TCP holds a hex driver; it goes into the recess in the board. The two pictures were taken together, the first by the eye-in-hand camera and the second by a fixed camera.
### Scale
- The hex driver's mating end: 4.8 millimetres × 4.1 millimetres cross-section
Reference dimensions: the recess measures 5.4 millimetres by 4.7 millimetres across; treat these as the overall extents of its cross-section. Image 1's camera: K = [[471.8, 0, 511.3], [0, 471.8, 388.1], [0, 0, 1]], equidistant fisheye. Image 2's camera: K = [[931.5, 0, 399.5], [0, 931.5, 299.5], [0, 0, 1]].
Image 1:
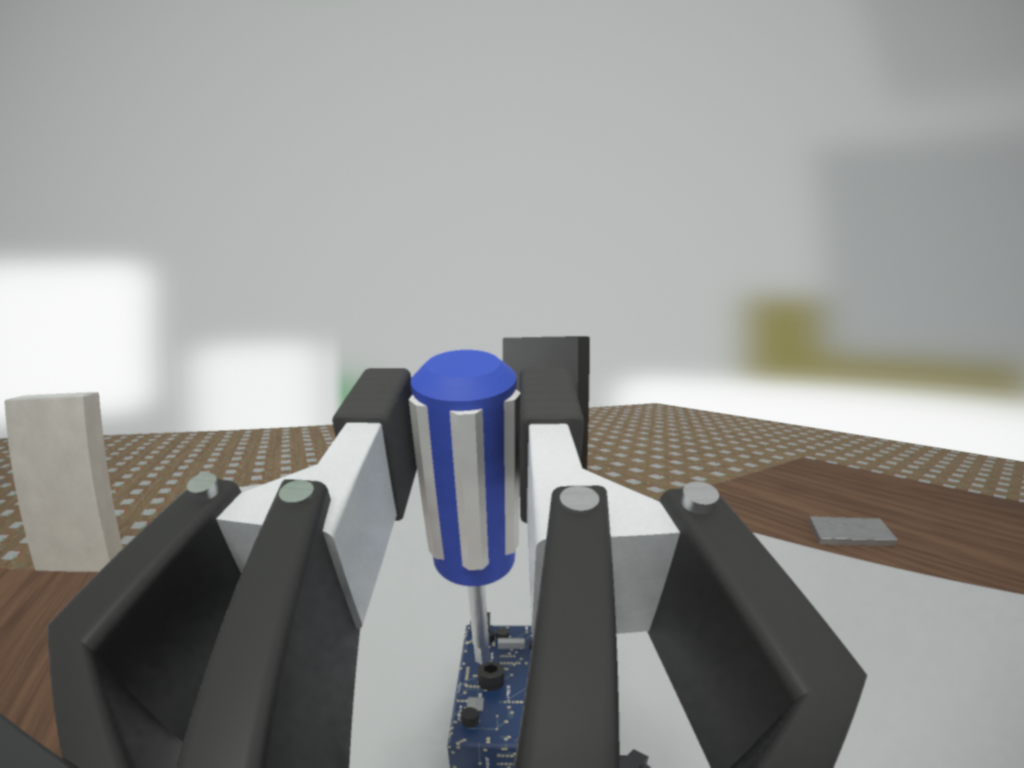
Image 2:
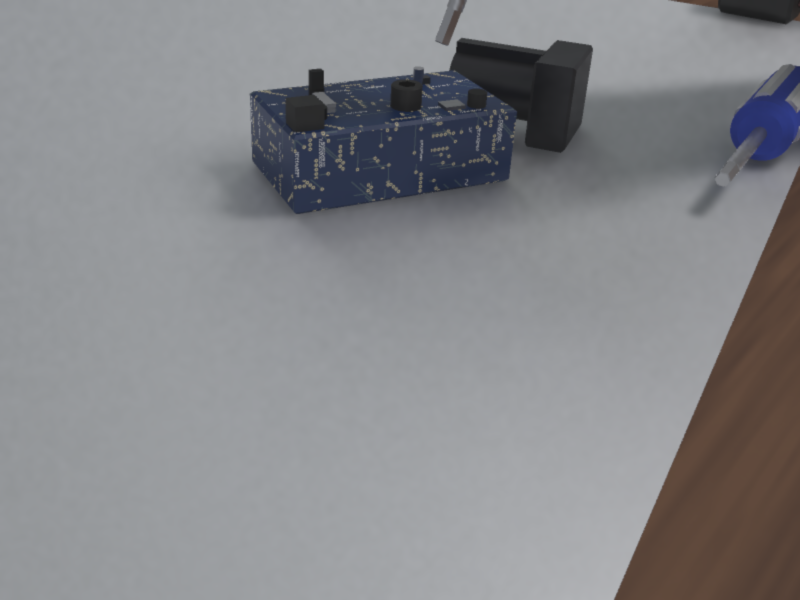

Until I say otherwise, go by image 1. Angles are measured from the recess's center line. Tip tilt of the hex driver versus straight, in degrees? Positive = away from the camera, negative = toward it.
+20°

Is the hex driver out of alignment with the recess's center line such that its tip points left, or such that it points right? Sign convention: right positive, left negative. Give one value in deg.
1

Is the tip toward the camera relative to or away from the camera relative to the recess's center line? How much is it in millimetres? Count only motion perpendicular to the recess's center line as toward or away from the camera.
toward, 9.1 mm

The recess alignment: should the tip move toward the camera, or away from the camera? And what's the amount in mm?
away, 9.1 mm

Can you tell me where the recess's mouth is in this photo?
(490, 668)

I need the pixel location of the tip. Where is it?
(482, 658)

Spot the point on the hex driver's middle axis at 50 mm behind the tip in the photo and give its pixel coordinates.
(473, 552)

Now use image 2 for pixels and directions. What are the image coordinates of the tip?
(441, 43)

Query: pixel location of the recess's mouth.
(407, 84)

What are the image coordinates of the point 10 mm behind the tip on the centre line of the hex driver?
(454, 9)

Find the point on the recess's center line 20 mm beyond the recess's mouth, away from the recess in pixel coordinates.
(410, 14)

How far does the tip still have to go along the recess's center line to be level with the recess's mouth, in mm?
11.8 mm

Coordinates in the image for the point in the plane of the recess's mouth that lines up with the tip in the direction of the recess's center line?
(438, 83)

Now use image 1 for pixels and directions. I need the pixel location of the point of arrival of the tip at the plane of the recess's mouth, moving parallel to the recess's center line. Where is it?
(483, 685)

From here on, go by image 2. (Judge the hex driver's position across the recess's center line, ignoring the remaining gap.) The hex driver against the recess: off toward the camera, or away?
away

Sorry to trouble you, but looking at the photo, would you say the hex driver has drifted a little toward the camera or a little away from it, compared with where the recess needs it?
away
